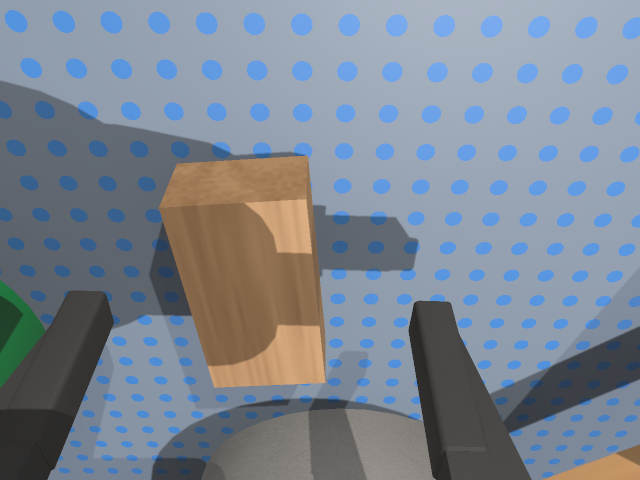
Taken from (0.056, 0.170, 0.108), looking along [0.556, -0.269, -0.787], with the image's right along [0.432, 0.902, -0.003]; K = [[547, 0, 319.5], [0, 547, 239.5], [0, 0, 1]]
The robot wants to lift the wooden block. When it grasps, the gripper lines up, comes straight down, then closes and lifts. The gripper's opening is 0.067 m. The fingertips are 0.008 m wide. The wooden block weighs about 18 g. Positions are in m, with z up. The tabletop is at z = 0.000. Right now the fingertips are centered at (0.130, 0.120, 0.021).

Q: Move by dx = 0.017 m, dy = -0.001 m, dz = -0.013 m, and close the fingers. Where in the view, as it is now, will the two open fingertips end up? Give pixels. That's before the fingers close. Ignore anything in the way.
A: (165, 314) and (422, 321)

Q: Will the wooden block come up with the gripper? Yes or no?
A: Yes

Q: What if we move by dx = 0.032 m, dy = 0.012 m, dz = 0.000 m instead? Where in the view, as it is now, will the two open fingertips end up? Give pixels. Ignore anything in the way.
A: (233, 374) and (500, 381)

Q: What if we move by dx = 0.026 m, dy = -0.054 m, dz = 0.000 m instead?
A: (15, 428) and (258, 434)
